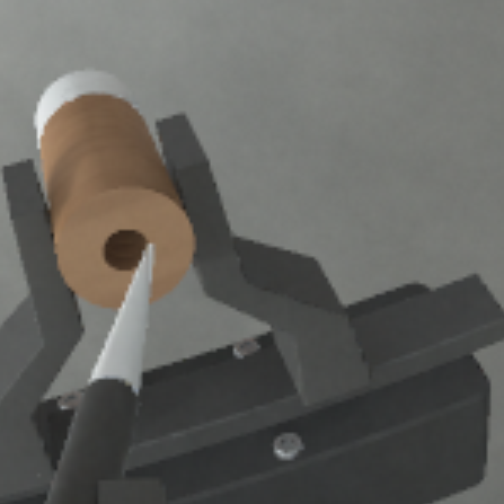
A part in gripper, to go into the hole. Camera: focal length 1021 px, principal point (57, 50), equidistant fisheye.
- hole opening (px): (126, 250)
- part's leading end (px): (150, 247)
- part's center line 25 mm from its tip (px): (127, 338)
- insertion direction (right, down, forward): [-0.08, -0.29, 0.95]
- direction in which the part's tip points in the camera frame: [0.19, -0.22, 0.96]
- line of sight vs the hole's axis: 29°
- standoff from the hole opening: 5.2 mm
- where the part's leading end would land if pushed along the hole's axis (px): (144, 229)
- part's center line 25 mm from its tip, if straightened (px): (186, 351)
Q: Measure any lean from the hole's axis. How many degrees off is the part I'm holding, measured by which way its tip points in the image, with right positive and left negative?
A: 13°
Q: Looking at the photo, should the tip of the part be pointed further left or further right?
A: It should be pointed further left.
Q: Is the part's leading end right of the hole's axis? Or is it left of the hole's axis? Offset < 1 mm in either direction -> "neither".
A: right
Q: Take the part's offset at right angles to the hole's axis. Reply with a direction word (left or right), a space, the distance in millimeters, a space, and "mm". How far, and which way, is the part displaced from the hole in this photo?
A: right 3.3 mm
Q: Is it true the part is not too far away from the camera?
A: Yes
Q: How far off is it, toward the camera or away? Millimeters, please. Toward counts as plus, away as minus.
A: +2.2 mm
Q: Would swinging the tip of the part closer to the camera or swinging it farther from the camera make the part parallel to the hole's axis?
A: closer
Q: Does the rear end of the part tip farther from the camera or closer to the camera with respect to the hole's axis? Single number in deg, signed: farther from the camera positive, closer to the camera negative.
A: -8
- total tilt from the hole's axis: 16°
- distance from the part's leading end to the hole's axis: 3.9 mm
